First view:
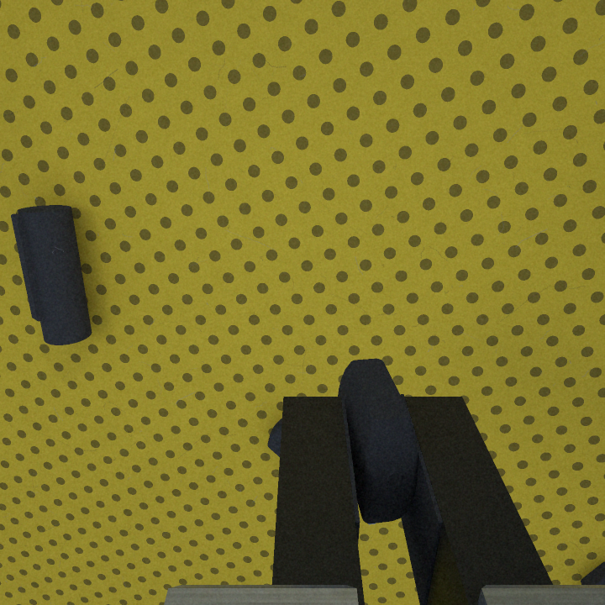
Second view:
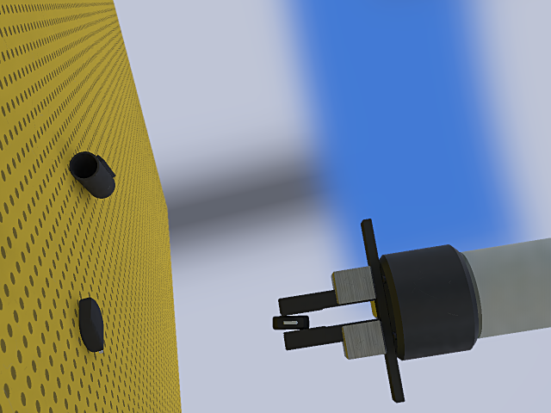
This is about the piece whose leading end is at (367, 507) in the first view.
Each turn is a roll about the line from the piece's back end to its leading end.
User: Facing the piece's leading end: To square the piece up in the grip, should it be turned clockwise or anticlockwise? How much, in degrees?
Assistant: anticlockwise, 8°

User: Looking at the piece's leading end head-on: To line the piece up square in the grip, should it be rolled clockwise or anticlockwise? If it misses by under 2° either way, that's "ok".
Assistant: anticlockwise

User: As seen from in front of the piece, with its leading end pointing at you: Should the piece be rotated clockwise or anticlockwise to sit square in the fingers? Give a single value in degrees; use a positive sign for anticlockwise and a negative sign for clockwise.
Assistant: 8

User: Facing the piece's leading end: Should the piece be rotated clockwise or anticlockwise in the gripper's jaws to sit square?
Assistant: anticlockwise
